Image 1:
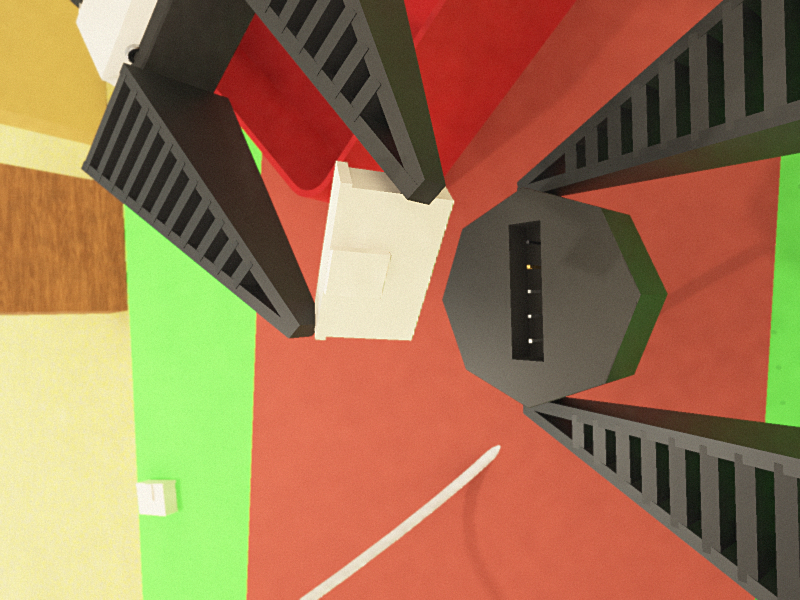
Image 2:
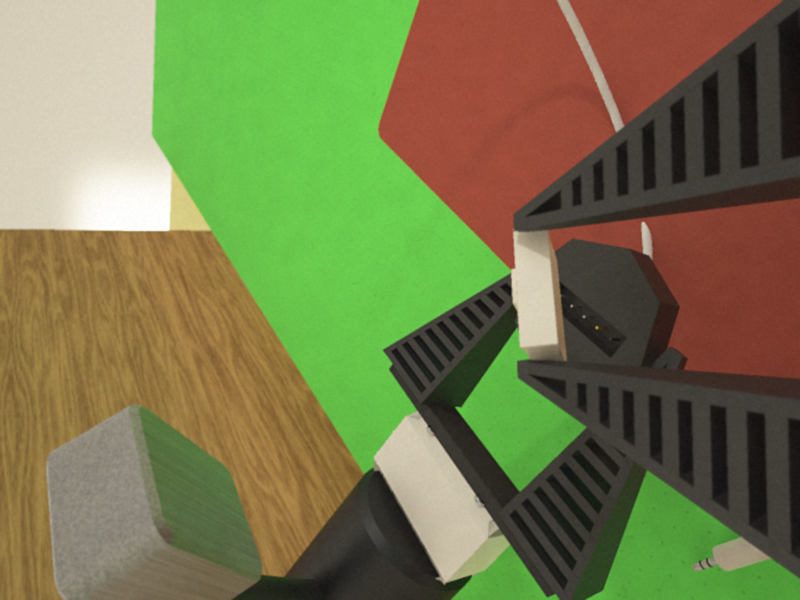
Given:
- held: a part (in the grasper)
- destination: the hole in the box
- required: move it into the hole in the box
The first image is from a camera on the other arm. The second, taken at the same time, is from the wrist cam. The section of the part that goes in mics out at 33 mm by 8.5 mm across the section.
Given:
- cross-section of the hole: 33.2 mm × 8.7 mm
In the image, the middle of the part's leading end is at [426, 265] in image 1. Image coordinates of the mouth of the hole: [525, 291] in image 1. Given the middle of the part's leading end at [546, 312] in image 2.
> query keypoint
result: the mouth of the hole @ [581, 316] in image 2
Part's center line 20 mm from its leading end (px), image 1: [327, 256]
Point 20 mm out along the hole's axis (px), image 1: [474, 292]
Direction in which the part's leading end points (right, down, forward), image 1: [0.96, 0.07, 0.27]
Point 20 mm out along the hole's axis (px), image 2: [549, 312]
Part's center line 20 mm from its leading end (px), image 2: [534, 283]
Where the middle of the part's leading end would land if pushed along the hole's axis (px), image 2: [599, 319]
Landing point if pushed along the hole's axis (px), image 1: [513, 269]
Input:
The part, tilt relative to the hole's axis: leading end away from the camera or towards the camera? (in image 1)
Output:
Towards
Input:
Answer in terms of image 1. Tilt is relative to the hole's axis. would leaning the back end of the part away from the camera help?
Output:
no
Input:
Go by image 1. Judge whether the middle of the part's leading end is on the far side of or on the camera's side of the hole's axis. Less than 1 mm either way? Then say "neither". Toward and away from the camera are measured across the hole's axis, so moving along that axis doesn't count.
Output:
Far side
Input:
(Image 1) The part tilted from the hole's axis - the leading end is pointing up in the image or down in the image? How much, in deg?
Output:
Down, 3°
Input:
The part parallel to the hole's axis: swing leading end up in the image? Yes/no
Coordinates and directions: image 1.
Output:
Yes
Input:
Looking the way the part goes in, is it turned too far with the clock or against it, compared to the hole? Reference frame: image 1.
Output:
With it
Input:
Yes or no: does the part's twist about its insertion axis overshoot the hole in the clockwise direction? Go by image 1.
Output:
Yes
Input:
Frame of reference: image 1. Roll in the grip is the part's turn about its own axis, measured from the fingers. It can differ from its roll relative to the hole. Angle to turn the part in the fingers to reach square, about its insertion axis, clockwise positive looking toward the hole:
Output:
+7°
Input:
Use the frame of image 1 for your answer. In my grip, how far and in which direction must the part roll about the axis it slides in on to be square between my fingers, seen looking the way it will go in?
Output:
7° clockwise
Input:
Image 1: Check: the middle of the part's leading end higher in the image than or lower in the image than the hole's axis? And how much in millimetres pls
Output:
Higher, 5.4 mm
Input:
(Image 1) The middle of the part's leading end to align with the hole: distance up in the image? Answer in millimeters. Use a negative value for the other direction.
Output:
-5.4
